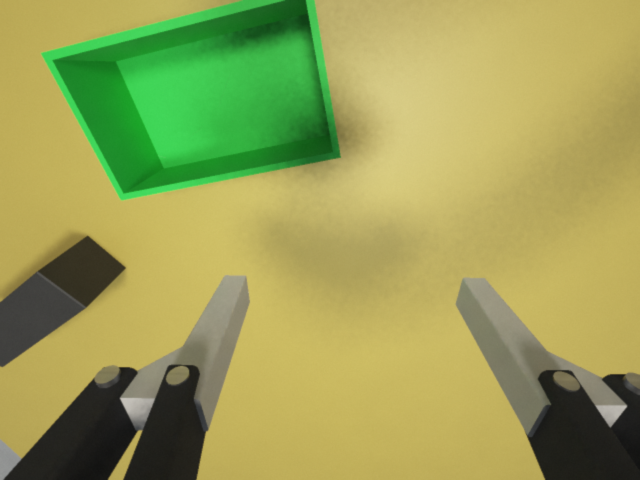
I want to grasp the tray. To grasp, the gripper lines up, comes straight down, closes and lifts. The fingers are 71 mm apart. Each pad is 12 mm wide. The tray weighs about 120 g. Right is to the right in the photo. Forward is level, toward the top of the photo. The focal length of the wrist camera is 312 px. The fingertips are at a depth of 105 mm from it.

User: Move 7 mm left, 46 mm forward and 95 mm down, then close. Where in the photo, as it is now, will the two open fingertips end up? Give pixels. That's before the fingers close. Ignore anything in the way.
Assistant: [264, 108] and [398, 109]

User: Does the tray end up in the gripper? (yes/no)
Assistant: no

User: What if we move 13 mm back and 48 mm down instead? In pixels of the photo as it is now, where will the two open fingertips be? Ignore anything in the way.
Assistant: [272, 249] and [416, 250]

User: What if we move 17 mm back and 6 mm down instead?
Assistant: [257, 314] and [444, 316]

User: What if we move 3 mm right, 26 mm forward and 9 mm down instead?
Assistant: [253, 207] and [475, 208]

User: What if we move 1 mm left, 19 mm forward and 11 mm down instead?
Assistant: [246, 223] and [457, 225]
